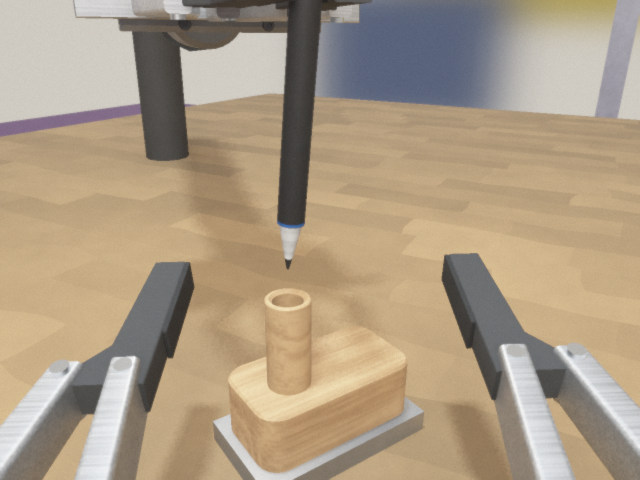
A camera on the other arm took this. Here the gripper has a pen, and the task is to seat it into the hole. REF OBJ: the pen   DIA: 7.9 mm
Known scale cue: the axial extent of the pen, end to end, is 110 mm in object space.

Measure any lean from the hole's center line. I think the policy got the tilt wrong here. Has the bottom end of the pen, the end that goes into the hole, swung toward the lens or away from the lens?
away

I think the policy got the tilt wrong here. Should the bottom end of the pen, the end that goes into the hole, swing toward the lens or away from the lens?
toward

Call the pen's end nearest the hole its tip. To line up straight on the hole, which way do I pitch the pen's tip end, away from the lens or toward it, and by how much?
Toward the lens, 4°

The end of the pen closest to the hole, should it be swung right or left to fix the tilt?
It should be swung right.

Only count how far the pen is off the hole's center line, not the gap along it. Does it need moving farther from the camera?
No.
